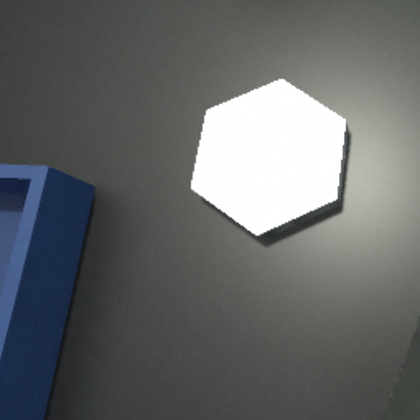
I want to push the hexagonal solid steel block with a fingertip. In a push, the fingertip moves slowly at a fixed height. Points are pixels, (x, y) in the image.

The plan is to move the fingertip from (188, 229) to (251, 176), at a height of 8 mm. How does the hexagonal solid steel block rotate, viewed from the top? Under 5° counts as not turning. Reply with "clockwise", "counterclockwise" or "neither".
neither
